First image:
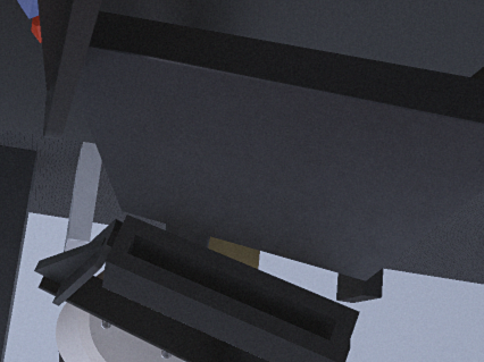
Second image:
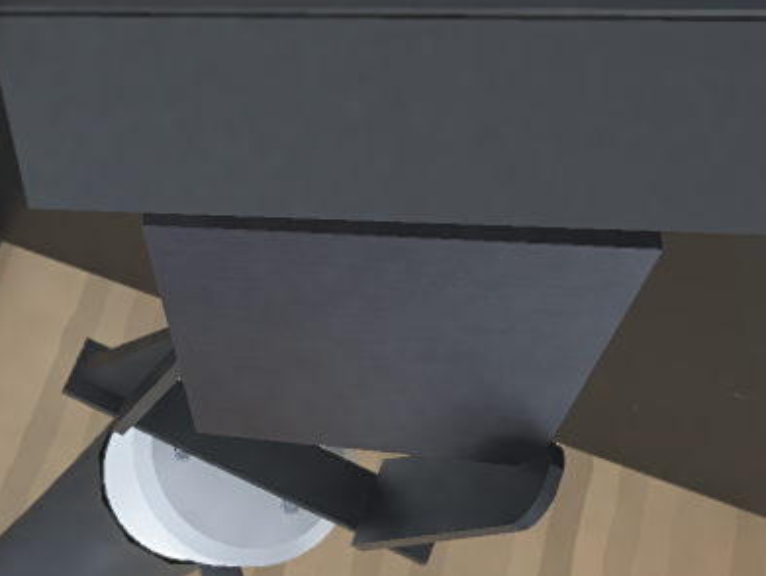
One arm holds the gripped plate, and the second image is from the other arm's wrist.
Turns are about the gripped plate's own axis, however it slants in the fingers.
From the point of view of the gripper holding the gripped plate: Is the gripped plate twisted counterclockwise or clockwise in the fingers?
Clockwise

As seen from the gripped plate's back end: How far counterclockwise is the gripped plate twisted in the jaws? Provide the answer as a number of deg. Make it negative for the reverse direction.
-15.2

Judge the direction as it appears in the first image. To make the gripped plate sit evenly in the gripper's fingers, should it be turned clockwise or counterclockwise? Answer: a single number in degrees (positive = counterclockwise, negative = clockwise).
15.2

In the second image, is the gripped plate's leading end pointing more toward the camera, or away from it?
Toward
